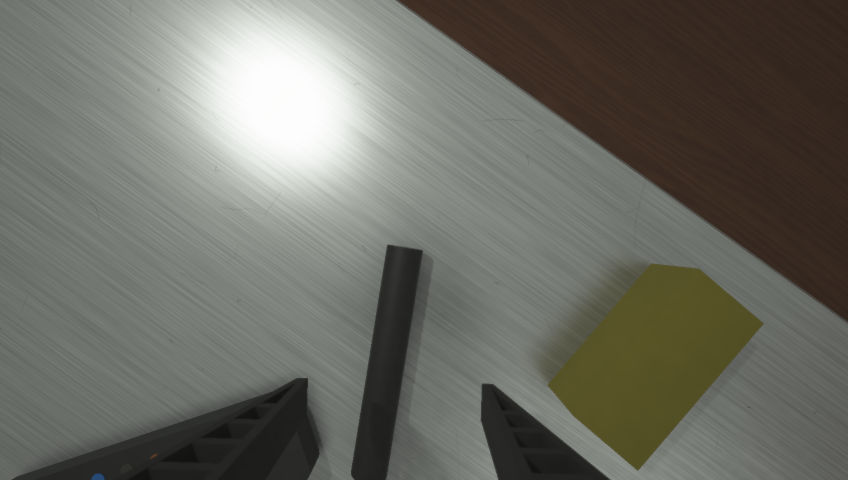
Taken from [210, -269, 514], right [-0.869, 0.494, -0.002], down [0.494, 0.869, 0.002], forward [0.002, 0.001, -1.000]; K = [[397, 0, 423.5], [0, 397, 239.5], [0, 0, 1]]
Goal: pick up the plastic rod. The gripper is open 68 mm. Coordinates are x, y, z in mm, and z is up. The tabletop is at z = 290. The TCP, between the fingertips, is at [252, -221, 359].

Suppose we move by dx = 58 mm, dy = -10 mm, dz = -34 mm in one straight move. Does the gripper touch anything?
No
